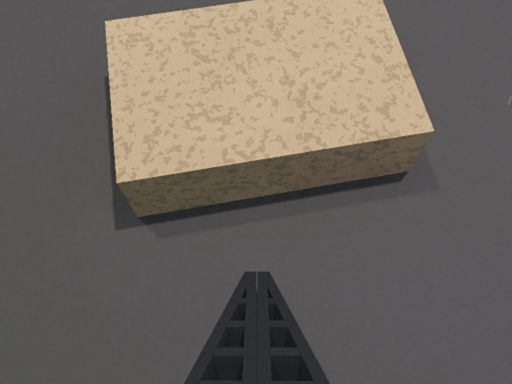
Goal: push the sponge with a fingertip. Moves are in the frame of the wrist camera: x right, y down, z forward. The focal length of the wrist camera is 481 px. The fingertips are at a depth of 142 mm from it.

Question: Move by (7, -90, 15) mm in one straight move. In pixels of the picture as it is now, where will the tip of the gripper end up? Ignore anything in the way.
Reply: (279, 1)

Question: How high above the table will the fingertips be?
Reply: 32 mm

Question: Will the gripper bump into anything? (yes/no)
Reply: yes

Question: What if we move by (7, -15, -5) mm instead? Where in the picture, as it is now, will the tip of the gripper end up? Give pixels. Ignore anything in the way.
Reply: (281, 234)

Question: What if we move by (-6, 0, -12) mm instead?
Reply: (233, 293)
